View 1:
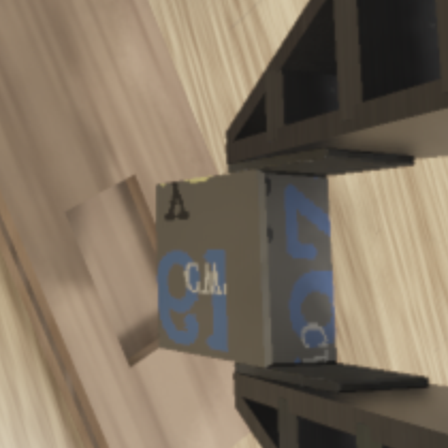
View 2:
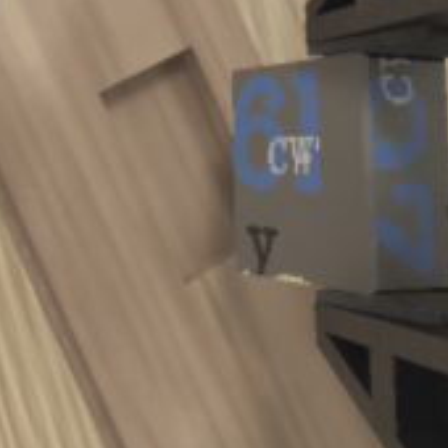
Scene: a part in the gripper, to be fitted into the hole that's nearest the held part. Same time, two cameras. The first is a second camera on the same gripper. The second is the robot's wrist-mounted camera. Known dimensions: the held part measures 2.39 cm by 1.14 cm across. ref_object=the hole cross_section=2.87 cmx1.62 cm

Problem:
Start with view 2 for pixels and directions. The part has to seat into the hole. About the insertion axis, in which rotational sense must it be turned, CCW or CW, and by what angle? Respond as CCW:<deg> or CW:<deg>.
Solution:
CCW:27

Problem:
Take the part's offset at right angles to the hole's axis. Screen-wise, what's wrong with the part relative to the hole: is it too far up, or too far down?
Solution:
It's too far down on the screen.

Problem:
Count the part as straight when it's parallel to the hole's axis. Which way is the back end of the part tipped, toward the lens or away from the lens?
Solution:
Away from the lens

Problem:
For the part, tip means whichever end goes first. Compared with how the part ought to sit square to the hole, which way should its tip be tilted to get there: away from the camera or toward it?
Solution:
Away from the camera

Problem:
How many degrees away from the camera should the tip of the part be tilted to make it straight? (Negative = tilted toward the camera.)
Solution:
3°

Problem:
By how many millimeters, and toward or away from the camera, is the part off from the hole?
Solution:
2 mm away from the camera.

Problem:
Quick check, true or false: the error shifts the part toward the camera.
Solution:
False
